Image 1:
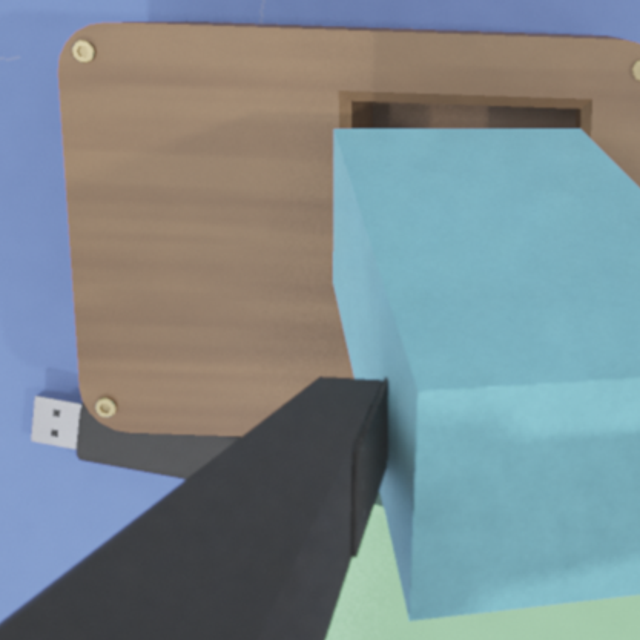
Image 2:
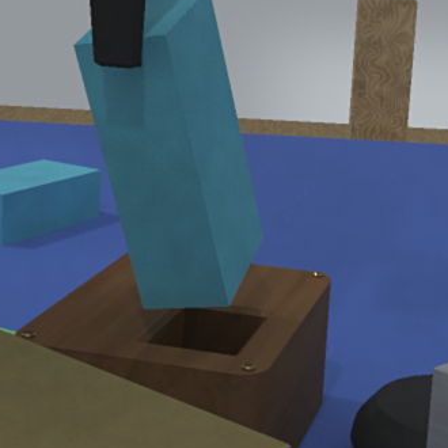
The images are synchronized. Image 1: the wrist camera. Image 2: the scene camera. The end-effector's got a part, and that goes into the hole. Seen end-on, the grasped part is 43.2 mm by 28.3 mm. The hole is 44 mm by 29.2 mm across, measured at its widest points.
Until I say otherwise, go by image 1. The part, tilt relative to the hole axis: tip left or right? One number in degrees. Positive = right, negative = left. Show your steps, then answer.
Tip at (456, 206)
50 mm back along its center line: (526, 333)
If it were straight, that would be at (429, 269)
The difference has a component of 95.2 px right
At about 7.4 px/mm, that's 95.2 / 7.4 = 12.9 mm
Its back end leans asin(12.9 / 50) = 15° that way, so its tip points left
Final answer: -15
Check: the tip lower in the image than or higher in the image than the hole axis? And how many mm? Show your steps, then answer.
Tip at (456, 206), hole at (464, 182)
Gap along the axis ≈ 17.7 mm
Pushed straight in, it lands at (463, 190)
Its miss has a component of 8.6 px down in the image
Scale that way ≈ 5.15 px/mm
Offset = 8.6 / 5.15 = 1.7 mm
Final answer: 1.7 mm lower
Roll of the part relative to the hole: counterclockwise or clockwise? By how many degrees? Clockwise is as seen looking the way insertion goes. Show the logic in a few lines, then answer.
Across its tip, its midline runs from (333, 208) to (573, 204)
Matched to the hole, that would run from (333, 210) to (573, 201)
So it's rolled about 1° clockwise
Final answer: 1° clockwise
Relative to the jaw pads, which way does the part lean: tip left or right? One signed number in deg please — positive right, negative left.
-16
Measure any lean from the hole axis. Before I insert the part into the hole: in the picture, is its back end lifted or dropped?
Dropped
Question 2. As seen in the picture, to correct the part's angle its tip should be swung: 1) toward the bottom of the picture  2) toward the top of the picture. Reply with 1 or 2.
1
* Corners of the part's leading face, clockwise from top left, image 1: (333, 128), (580, 129), (566, 275), (333, 283)
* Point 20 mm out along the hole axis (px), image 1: (456, 198)
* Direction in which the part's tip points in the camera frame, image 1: [-0.25, -0.41, 0.88]
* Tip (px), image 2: (205, 272)
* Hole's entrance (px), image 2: (207, 325)
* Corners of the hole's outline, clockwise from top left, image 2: (143, 340), (185, 300), (267, 311), (233, 353)
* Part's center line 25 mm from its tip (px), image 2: (189, 203)
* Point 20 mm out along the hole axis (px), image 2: (210, 266)
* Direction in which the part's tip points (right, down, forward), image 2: [0.20, 0.90, 0.39]
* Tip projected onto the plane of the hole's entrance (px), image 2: (202, 324)
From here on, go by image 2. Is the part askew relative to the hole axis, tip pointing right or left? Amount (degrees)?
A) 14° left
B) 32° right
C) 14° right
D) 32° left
C
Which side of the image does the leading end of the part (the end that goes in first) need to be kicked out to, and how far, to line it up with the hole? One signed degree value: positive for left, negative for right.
14°
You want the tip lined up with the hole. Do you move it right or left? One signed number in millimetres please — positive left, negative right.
-1.6
